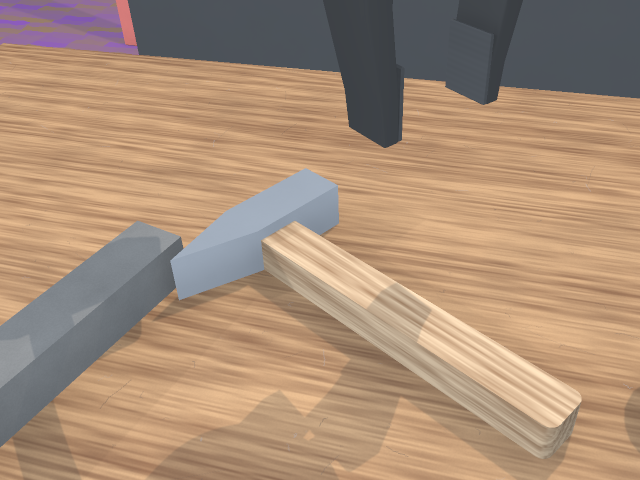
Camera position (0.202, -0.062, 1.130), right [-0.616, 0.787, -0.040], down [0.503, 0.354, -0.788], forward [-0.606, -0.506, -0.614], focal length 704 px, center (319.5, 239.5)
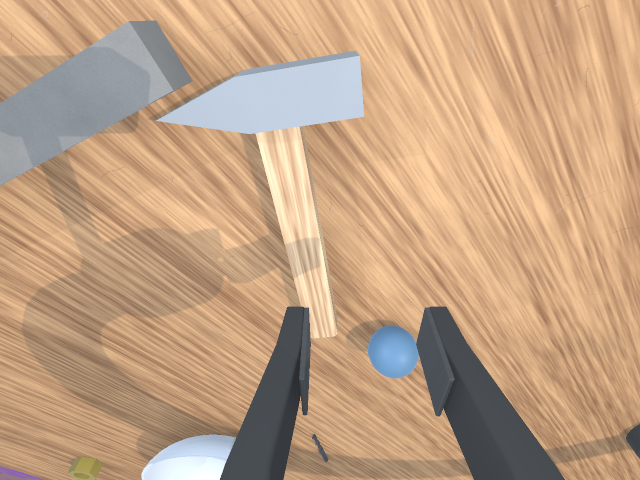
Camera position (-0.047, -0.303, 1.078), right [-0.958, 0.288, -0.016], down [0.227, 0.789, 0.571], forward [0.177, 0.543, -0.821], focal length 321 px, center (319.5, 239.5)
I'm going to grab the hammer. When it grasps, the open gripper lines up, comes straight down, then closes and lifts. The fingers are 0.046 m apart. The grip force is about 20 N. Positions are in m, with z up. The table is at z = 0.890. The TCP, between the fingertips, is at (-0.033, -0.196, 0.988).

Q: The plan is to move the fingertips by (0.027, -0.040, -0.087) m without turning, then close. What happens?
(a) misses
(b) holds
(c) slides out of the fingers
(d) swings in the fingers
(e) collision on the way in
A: b

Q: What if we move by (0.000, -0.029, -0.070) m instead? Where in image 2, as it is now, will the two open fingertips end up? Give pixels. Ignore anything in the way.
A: (299, 191) and (383, 191)

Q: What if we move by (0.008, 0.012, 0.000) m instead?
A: (301, 346) and (405, 347)

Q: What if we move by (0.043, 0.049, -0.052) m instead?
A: (274, 323) and (344, 323)

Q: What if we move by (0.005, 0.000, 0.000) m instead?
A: (298, 328) and (407, 328)
